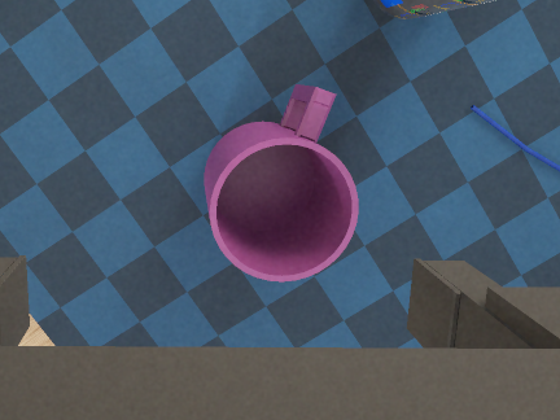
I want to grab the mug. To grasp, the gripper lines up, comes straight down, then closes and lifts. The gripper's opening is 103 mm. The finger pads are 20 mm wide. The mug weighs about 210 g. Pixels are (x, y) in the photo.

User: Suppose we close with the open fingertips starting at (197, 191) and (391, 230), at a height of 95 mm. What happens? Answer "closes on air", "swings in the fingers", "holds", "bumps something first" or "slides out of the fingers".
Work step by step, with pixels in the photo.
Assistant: Way in: clear.
Between the pads: nothing. They close 9 mm short of it.
Answer: closes on air
